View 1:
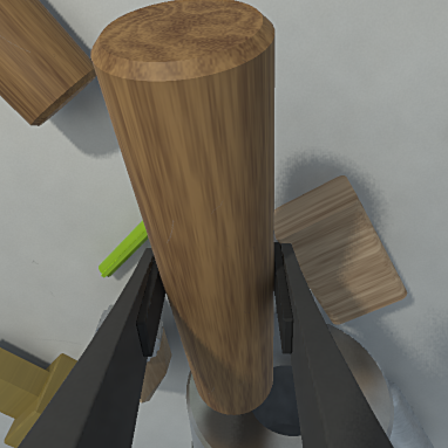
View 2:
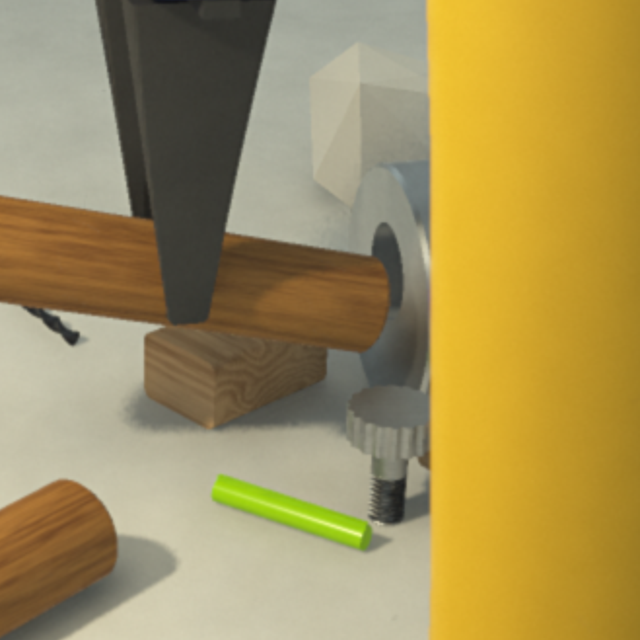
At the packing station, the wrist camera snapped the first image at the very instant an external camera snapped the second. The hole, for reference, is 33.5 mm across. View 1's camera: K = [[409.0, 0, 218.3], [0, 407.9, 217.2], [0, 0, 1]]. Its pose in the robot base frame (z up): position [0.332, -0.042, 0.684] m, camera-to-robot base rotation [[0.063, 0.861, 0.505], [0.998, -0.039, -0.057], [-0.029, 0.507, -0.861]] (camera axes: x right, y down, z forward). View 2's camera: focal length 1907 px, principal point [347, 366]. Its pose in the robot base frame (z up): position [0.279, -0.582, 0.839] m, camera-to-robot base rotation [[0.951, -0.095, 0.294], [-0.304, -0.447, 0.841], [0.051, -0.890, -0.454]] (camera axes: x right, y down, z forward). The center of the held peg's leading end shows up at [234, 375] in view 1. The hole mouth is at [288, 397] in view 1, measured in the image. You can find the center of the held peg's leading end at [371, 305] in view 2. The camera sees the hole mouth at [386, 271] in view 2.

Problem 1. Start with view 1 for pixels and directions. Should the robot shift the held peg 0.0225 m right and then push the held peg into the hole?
Not yet. Tilt the held peg's back end 14.7° away from the camera, pivoting on its tip. Then make that move, and push it straight in.
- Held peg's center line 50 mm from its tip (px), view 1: [224, 309]
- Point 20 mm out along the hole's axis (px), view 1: [290, 365]
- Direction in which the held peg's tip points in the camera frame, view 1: [0.09, 0.70, 0.70]
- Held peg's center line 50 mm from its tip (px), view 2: [230, 284]
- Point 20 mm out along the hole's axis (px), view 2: [330, 276]
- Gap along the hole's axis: 0.0131 m
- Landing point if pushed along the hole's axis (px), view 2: [408, 301]
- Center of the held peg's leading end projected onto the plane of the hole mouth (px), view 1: [235, 396]
